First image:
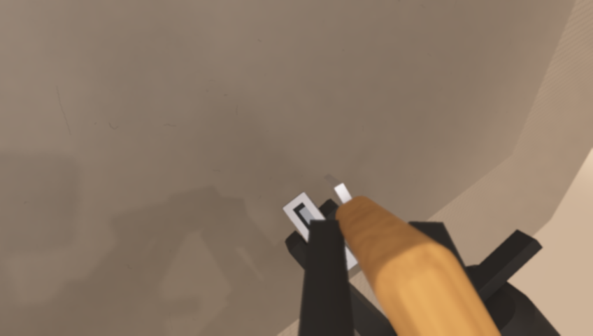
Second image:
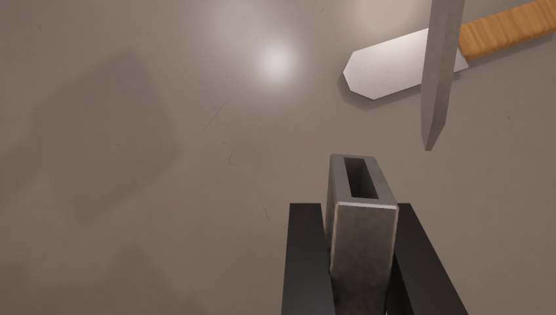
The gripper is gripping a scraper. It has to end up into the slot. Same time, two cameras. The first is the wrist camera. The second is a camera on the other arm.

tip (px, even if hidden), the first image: [342, 203]
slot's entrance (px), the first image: [319, 235]
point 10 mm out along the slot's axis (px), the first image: [318, 236]
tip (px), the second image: [425, 142]
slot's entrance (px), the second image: [358, 175]
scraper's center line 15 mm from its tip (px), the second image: [436, 66]
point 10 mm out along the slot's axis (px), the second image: [363, 125]
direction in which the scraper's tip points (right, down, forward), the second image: [0.01, 0.91, 0.40]
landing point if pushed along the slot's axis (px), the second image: [421, 174]
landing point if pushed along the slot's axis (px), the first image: [342, 204]
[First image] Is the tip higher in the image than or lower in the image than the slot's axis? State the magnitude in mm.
11 mm higher
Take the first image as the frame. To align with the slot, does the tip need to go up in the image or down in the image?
down
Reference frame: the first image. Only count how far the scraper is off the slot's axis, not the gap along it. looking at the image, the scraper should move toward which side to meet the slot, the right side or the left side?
the left side
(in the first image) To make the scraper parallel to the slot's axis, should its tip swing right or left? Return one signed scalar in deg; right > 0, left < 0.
4
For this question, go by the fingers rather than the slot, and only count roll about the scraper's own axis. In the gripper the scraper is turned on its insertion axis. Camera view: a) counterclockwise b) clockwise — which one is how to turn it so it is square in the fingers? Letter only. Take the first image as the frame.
b
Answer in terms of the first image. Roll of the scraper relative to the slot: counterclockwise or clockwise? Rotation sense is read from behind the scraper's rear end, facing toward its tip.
clockwise
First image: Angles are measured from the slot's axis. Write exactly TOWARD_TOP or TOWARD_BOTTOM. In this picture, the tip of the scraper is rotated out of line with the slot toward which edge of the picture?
TOWARD_TOP
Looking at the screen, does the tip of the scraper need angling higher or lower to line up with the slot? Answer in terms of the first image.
Lower
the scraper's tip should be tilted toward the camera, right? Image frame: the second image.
yes
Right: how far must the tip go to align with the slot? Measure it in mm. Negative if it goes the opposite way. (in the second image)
-12
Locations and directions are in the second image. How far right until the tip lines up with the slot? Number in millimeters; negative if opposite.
-12
